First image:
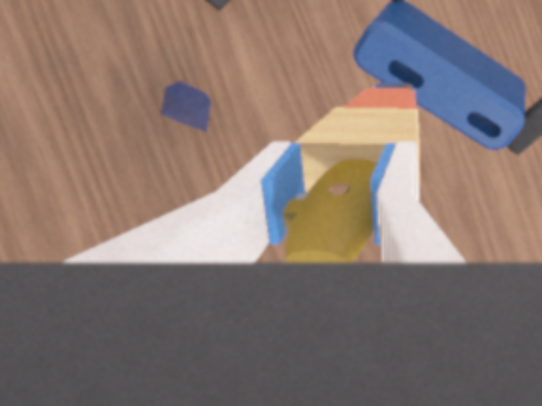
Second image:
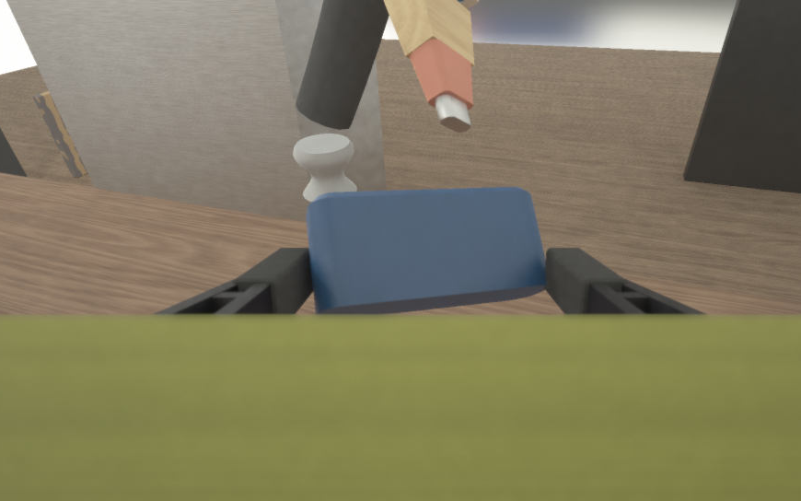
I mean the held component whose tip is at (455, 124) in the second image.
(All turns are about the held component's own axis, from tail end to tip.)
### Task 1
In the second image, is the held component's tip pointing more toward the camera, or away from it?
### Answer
Toward
